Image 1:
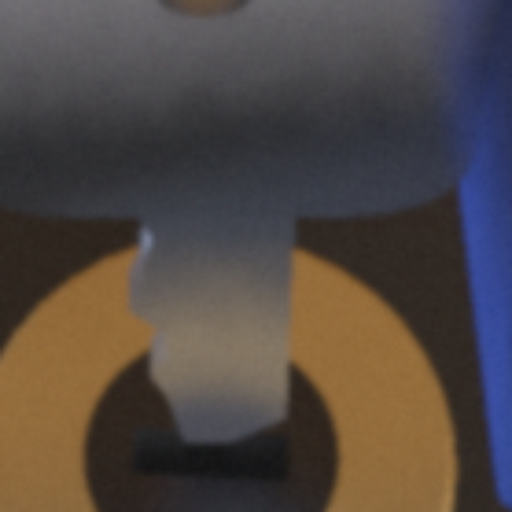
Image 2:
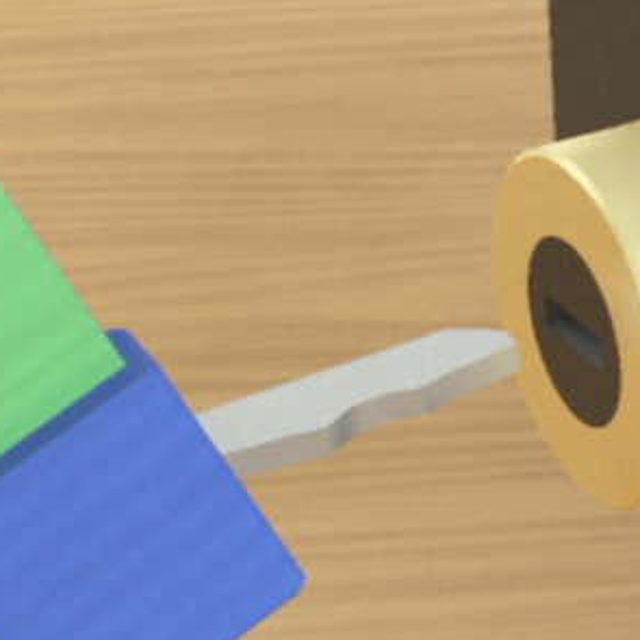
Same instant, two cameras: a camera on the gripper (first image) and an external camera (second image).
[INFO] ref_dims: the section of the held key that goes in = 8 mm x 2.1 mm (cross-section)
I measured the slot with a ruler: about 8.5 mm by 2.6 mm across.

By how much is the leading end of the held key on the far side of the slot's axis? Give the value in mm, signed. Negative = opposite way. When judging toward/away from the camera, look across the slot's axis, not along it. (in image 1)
0.0
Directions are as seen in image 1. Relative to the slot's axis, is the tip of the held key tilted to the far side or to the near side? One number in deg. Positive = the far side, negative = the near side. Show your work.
If it were straight, the held key would be seen about 20° from end-on
It's seen about 24° from end-on
Its back end leans 24 - 20 = 4° to the far side, so its tip points to the near side
So: -4
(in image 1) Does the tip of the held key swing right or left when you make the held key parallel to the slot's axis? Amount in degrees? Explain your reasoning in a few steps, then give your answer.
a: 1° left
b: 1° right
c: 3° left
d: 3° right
Tip at (207, 422)
30 mm back along its center line: (205, 134)
If it were straight, that would be at (174, 179)
The difference has a component of 36.7 px right
At about 22.94 px/mm, that's 36.7 / 22.94 = 1.6 mm
Its back end leans asin(1.6 / 30) = 3° that way, so its tip points left
So: d
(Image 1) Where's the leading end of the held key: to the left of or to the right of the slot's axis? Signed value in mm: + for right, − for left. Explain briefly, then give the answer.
Tip at (207, 422), slot at (210, 454)
Gap along the axis ≈ 4.8 mm
Pushed straight in, it lands at (212, 453)
Its miss has a component of 1.7 px right
Scale that way ≈ 18.42 px/mm
Offset = 1.7 / 18.42 = 0.1 mm
So: 0.1
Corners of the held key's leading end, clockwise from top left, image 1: (185, 403), (230, 404), (231, 441), (185, 441)
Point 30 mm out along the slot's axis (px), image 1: (179, 226)
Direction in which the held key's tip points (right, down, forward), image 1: [0.06, 0.58, 0.81]
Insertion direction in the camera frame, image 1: [0.11, 0.52, 0.85]
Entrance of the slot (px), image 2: (573, 332)
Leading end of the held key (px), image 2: (512, 350)
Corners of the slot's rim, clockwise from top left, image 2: (544, 291), (601, 340), (603, 373), (546, 324)
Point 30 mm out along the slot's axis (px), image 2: (168, 450)
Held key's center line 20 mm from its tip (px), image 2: (240, 443)
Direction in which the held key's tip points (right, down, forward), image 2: [0.87, -0.28, 0.41]
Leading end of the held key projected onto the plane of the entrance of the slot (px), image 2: (573, 332)
